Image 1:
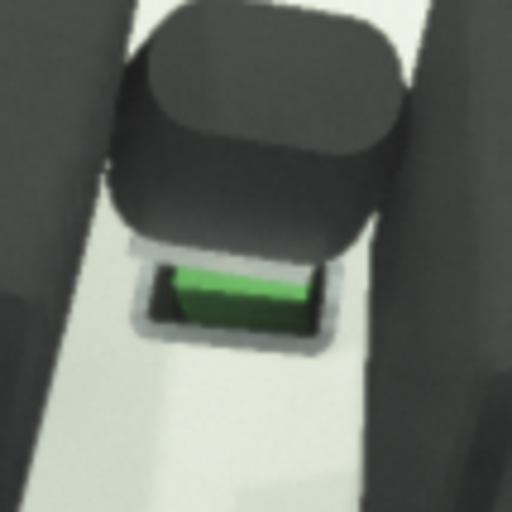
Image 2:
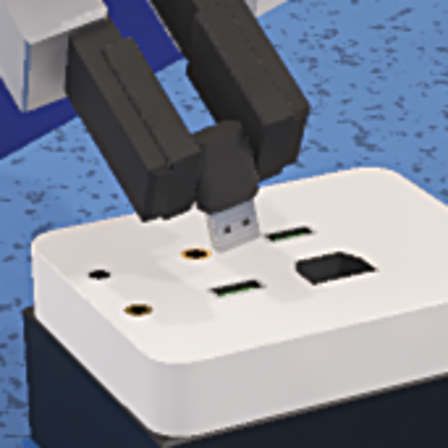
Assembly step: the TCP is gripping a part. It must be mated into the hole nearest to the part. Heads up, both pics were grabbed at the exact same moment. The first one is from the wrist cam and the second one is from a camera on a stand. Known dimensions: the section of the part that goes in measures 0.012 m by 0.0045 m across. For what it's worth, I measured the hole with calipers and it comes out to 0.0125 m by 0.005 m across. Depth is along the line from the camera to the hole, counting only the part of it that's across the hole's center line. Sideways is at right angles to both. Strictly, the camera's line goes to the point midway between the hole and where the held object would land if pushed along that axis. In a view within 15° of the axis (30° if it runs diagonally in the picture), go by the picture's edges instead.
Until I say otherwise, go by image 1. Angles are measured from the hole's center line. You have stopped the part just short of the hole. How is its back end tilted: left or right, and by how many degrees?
Right, 10°
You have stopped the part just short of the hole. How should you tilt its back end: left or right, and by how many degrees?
Left, 10°
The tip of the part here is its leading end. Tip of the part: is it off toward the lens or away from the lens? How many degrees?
Away from the lens, 5°
